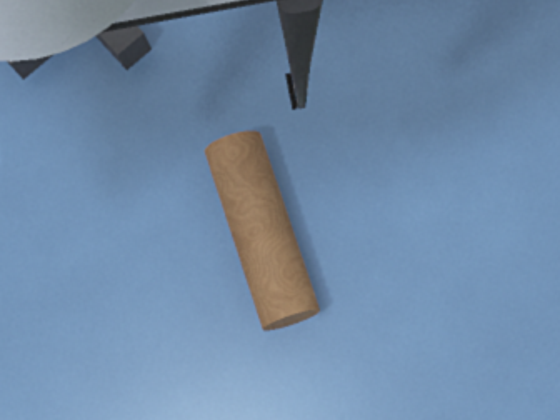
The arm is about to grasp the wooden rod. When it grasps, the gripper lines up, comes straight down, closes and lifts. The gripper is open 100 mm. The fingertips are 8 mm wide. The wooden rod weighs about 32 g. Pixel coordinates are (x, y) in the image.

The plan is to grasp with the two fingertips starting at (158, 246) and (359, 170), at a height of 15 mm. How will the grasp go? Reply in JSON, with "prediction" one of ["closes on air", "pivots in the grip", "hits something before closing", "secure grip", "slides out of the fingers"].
{"prediction": "secure grip"}
